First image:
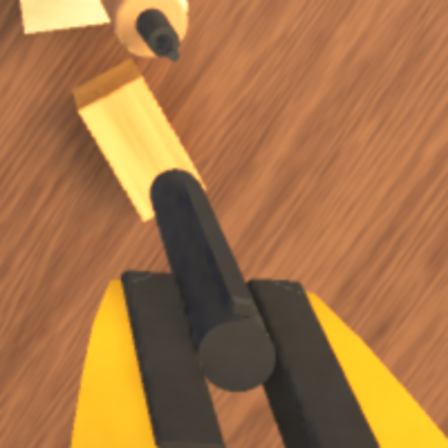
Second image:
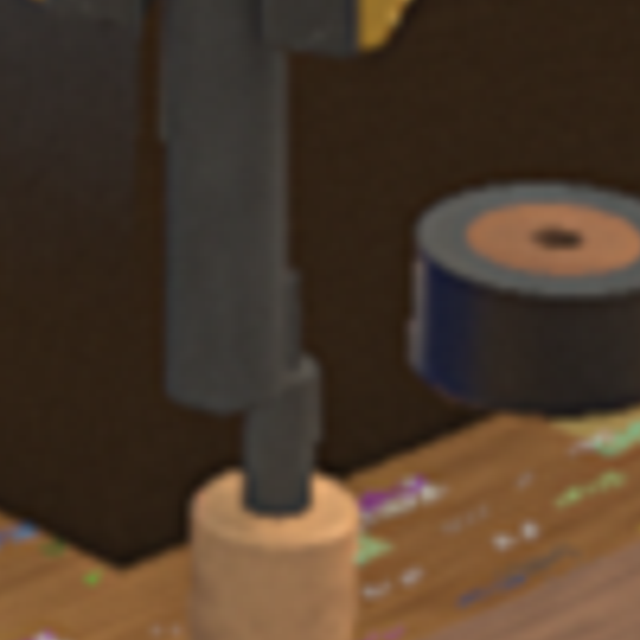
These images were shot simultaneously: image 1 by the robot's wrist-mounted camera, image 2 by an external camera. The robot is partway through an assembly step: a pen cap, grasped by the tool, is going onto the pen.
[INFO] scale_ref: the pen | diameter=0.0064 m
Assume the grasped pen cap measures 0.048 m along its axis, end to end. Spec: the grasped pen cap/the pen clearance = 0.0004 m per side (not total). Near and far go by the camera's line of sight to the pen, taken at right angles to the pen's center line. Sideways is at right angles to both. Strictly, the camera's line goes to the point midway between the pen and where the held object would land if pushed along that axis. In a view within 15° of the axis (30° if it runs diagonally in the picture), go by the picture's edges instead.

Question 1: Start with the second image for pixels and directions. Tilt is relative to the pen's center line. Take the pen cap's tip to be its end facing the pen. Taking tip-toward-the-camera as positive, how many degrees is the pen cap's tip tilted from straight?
2.8 degrees
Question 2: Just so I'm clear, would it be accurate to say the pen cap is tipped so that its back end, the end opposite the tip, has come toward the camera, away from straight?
No
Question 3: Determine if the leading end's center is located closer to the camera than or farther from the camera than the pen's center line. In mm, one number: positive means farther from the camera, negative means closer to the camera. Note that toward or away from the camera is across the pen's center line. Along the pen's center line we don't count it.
-24
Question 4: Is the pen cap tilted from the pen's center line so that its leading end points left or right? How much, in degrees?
2.5° right
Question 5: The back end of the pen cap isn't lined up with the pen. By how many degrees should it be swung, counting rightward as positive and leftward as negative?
+2.5°
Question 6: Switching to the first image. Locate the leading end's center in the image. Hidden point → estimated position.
[175, 193]
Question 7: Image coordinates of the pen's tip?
[174, 56]
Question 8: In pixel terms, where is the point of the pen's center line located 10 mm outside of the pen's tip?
[186, 75]
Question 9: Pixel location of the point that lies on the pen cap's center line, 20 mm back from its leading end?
[195, 247]
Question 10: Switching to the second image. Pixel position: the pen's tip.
[286, 275]
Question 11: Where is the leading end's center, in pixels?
[225, 390]
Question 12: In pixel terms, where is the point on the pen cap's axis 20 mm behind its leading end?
[224, 153]
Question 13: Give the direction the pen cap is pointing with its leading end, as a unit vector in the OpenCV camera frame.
[-0.02, 0.94, 0.33]
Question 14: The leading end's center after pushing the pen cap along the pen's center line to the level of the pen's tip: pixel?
[225, 395]
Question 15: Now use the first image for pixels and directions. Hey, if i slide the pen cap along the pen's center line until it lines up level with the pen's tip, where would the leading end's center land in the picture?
[174, 191]
